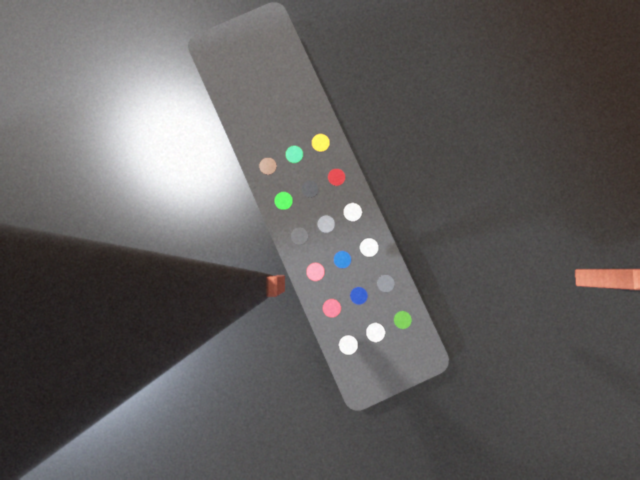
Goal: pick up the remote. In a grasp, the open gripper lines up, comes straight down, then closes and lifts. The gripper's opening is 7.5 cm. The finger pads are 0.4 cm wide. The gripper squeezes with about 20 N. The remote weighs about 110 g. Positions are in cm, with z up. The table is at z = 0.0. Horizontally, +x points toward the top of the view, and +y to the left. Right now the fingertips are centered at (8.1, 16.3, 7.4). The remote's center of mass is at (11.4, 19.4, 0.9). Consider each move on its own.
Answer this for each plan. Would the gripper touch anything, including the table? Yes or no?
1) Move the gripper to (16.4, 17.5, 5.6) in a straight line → No
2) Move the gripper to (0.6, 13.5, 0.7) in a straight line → No
